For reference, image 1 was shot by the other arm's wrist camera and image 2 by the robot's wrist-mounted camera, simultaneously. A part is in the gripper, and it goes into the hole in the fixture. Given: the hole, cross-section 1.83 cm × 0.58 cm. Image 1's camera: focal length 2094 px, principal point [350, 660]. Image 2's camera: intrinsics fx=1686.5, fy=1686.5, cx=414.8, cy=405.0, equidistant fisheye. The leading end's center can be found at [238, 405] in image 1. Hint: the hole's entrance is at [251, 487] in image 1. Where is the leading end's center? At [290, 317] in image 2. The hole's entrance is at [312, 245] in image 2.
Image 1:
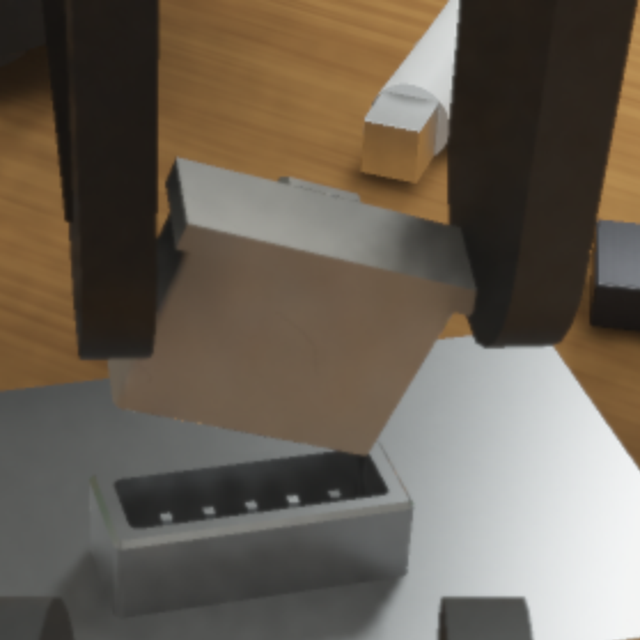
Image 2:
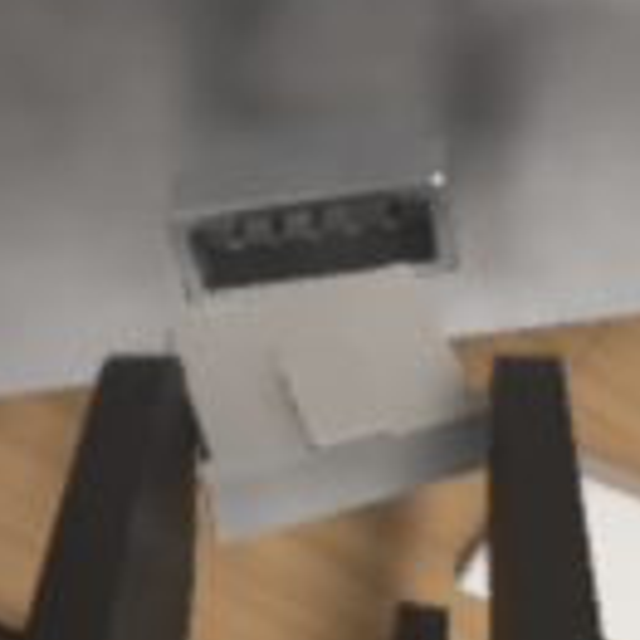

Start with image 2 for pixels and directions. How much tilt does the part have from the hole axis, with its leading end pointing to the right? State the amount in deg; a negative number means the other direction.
-20.0
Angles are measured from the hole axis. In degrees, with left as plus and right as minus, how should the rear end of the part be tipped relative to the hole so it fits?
+20.0°
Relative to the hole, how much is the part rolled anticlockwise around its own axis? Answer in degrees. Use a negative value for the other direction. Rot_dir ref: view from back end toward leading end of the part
-5.6
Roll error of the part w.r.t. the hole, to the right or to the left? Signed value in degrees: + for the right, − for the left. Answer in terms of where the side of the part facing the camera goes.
5.6
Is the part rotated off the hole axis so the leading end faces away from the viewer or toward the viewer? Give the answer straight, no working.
toward
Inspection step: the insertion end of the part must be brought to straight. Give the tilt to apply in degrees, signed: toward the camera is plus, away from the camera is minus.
-7.7°
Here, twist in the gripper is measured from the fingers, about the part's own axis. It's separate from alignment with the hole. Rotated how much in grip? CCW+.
+1.6°
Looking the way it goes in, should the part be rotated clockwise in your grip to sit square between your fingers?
Yes
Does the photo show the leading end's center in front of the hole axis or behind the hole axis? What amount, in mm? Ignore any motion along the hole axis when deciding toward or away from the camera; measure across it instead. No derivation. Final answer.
behind, 1.4 mm
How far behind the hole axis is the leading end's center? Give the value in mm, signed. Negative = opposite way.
1.4
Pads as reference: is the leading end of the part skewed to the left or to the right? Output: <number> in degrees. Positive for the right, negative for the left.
-18.9
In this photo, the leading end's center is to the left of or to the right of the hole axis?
left
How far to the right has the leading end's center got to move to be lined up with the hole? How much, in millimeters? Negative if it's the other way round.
1.1
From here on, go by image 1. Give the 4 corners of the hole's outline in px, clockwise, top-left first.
[111, 480], [366, 446], [391, 494], [130, 530]
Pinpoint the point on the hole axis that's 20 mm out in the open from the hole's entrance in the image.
[262, 226]
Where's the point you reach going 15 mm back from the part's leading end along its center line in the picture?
[328, 233]
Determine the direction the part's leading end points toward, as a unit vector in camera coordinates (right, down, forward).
[-0.40, 0.61, 0.68]
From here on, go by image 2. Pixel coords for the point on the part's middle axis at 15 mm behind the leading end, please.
[353, 469]
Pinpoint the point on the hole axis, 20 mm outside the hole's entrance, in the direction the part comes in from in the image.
[297, 409]
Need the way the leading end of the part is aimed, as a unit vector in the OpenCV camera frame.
[-0.32, -0.70, 0.64]
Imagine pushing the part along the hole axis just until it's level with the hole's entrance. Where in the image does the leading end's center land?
[296, 259]
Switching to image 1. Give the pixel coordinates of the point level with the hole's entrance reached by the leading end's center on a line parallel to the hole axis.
[235, 499]
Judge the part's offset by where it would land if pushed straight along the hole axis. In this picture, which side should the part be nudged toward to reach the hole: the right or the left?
It should be nudged toward the right.
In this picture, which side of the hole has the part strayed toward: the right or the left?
It has strayed toward the left.
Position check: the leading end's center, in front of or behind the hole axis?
in front
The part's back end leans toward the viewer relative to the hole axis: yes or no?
yes
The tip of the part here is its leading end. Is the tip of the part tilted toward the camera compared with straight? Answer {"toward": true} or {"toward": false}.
{"toward": false}
